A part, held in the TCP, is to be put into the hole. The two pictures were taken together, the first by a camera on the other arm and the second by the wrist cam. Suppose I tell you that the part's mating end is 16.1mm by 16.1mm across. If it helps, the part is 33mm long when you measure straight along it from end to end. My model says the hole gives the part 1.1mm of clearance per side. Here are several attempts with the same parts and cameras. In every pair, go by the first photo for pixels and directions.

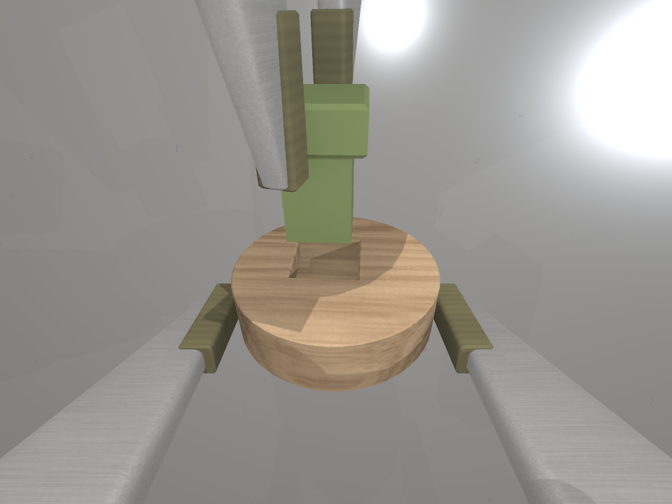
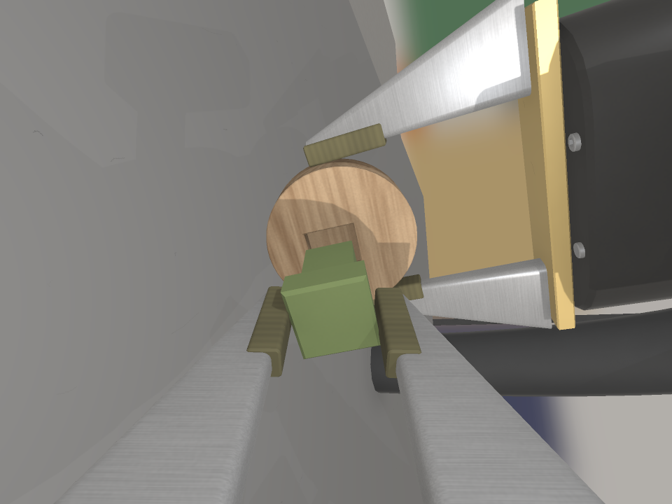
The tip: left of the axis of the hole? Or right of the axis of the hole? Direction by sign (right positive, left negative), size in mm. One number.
-1
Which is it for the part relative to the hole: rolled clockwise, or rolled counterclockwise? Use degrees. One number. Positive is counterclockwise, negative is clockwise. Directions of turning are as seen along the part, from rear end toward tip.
0
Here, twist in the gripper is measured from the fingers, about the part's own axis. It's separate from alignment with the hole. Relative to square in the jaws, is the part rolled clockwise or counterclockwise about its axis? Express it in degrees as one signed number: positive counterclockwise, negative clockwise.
14
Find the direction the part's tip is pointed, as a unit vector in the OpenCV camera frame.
[0.01, 0.82, 0.57]

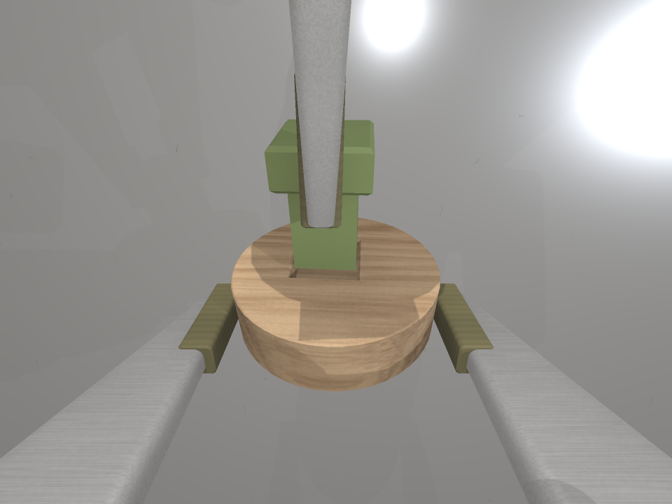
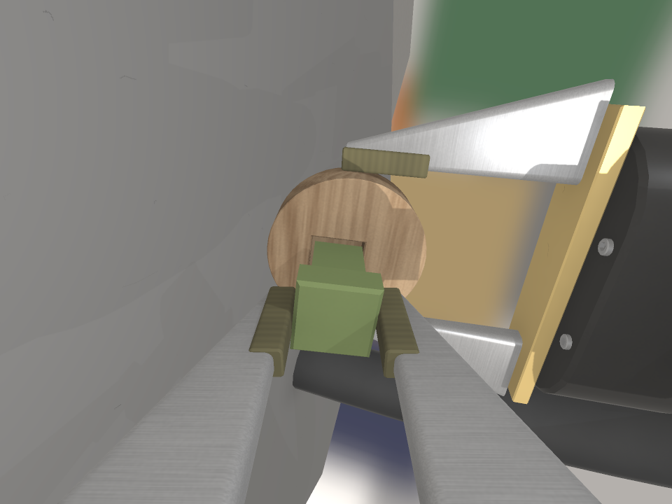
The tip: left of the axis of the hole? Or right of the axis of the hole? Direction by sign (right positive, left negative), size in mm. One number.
1
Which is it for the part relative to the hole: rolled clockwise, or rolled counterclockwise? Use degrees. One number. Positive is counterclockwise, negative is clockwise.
0
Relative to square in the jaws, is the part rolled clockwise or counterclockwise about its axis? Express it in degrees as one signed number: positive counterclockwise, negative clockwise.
-7
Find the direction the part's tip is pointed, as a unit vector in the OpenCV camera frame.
[0.01, 0.82, 0.57]

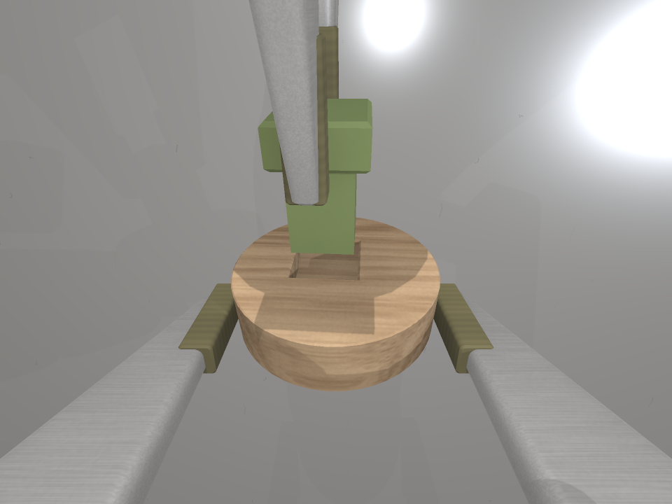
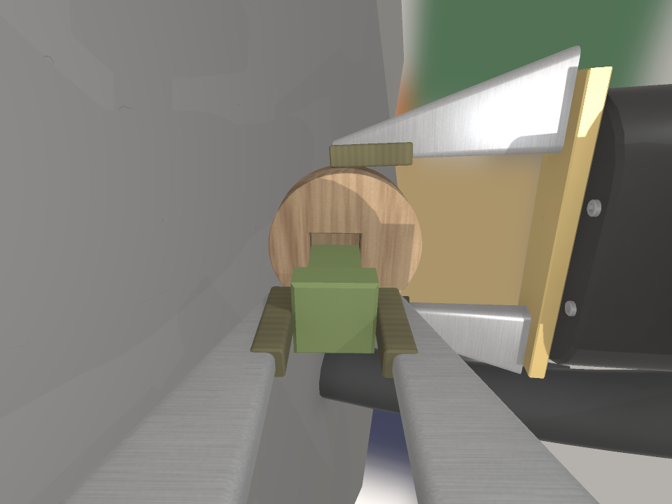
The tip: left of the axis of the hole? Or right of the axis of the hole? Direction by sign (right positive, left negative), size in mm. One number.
0
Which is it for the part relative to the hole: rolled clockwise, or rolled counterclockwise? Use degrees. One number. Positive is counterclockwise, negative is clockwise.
0
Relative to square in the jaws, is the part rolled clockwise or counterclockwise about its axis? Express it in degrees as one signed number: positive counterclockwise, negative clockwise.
0
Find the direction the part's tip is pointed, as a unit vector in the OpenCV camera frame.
[0.01, 0.82, 0.57]

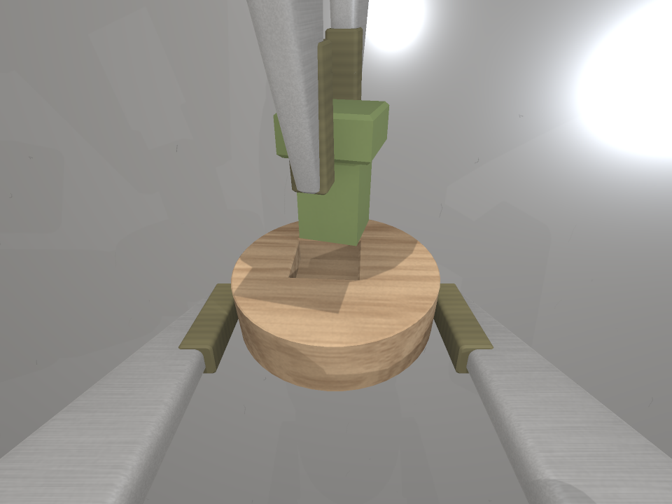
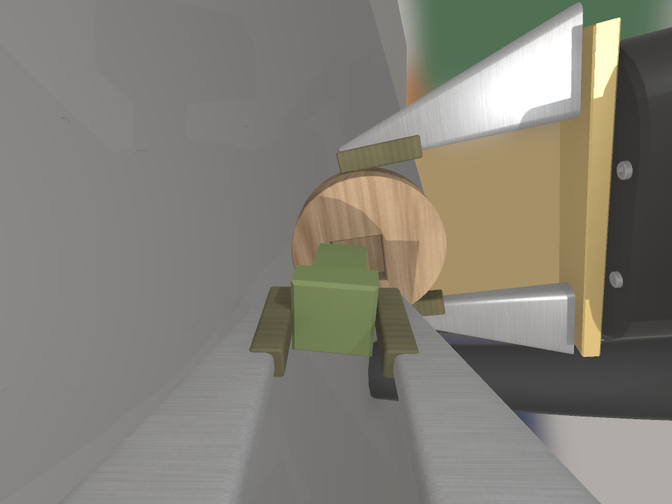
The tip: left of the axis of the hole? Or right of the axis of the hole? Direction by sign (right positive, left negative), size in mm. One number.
3
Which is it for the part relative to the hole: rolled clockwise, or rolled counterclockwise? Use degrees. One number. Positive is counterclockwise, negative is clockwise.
-12
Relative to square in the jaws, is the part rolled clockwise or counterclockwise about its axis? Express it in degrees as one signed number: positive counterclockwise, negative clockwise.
-1
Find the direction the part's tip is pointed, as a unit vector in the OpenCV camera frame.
[0.00, 0.86, 0.51]

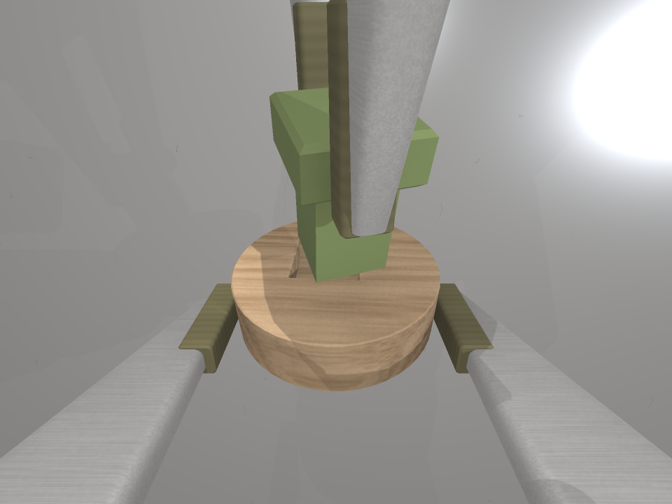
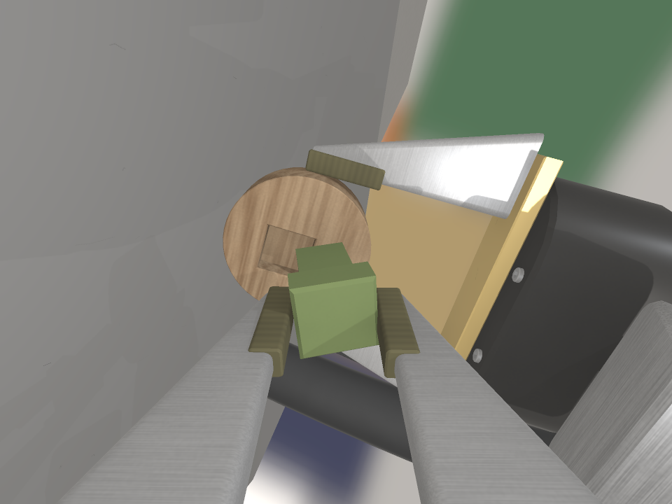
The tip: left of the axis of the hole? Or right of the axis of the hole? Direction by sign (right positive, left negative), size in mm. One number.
4
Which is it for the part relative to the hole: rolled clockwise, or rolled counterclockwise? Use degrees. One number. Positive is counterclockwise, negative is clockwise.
23
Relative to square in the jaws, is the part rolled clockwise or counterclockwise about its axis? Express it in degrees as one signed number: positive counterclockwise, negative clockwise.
6
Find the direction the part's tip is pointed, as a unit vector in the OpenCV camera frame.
[-0.03, 0.72, 0.70]

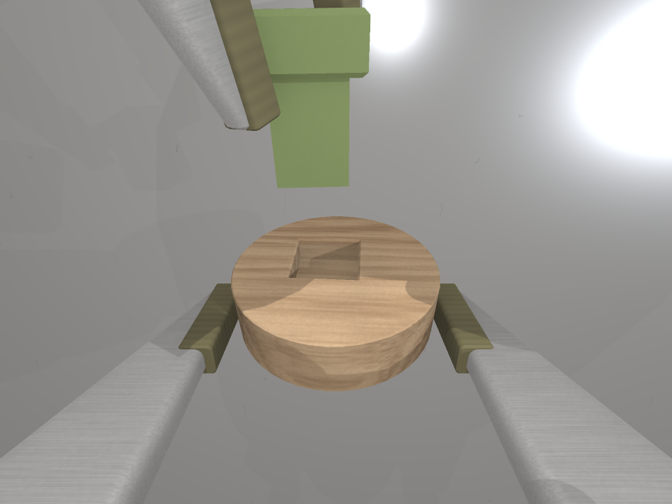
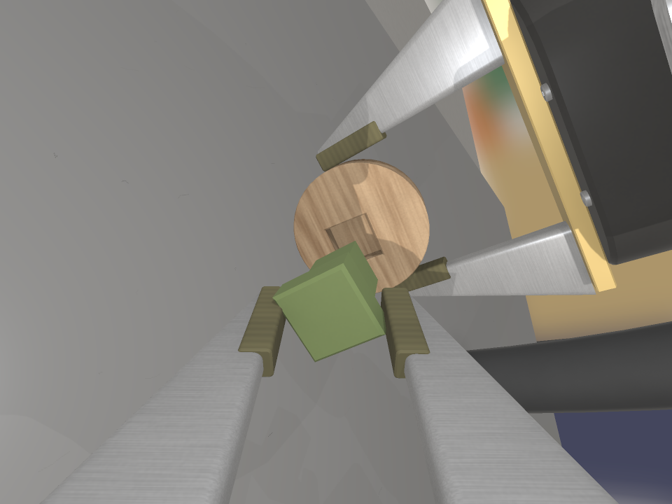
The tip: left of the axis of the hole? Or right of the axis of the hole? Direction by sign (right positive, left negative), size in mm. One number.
-2
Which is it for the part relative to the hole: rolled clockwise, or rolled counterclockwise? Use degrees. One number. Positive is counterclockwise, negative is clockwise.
6
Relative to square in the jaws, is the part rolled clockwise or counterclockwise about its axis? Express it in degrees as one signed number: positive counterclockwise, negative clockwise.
31
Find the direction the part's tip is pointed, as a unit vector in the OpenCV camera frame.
[0.01, 0.82, 0.57]
